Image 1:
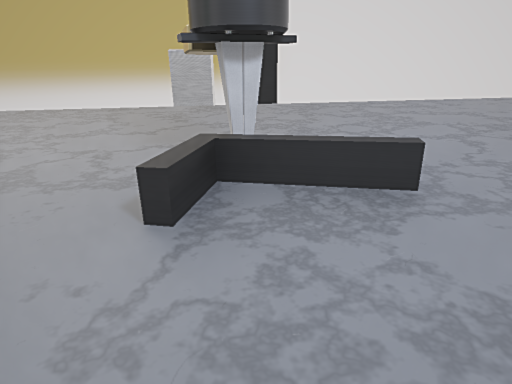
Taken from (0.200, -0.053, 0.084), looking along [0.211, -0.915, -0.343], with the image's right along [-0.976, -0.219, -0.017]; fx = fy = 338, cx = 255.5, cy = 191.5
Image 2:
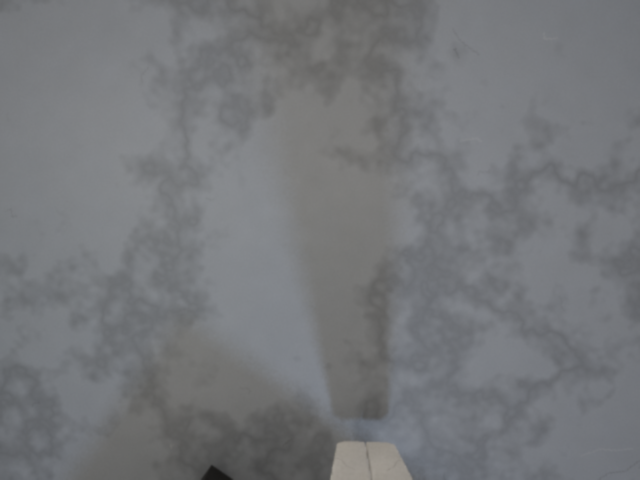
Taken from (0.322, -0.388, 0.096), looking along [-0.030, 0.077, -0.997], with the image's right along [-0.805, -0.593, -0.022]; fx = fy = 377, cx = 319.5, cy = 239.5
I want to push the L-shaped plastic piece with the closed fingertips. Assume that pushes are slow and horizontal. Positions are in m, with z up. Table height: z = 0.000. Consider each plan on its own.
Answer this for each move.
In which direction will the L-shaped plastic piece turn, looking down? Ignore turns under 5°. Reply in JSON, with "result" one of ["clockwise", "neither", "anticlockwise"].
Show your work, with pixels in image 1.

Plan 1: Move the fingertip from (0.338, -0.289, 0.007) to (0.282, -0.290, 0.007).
Center of mass: (265, 164)
Path: (154, 173) to (221, 176)
Looking along the push, its line passes 0.002 m left of the center of mass.
That leaves almost no lever to turn it.
Answer: {"result": "neither"}

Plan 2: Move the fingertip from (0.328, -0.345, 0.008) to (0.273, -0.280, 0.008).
Center of mass: (265, 164)
Path: (192, 155) to (227, 179)
Looking along the push, its line passes 0.027 m right of the center of mass.
Pushing on the right turns it counterclockwise.
Answer: {"result": "anticlockwise"}

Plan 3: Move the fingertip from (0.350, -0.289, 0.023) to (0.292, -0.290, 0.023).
Center of mass: (265, 164)
Path: (137, 152) to (207, 154)
Looking along the push, its line passes 0.001 m left of the center of mass.
That leaves almost no lever to turn it.
Answer: {"result": "neither"}

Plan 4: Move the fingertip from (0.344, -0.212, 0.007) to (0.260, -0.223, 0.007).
Center of mass: (265, 164)
Path: (80, 209) to (220, 212)
Looking along the push, its line passes 0.065 m right of the center of mass.
Pushing on the right turns it counterclockwise.
Answer: {"result": "anticlockwise"}

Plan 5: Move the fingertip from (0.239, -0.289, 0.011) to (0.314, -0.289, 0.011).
Center of mass: (265, 164)
Path: (276, 174) to (181, 170)
Looking along the push, its line passes 0.001 m left of the center of mass.
That leaves almost no lever to turn it.
Answer: {"result": "neither"}

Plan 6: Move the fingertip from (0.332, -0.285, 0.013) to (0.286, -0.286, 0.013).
Center of mass: (265, 164)
Path: (156, 166) to (214, 169)
Looking along the push, its line passes 0.002 m right of the center of mass.
That leaves almost no lever to turn it.
Answer: {"result": "neither"}
